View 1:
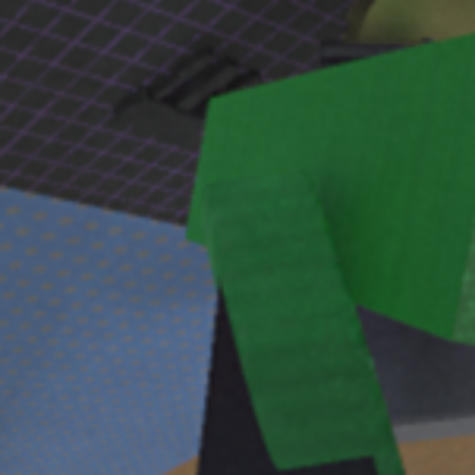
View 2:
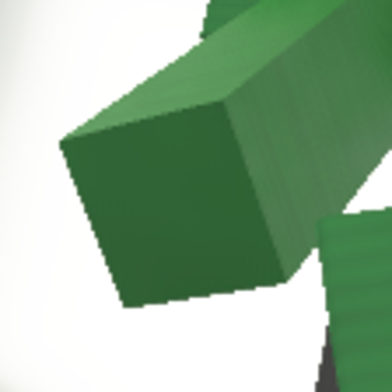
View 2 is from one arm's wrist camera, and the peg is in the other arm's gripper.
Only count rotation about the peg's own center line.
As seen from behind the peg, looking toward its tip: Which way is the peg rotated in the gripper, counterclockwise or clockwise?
clockwise

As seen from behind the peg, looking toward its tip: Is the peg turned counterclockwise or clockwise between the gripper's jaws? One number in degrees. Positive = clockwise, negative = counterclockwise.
+19
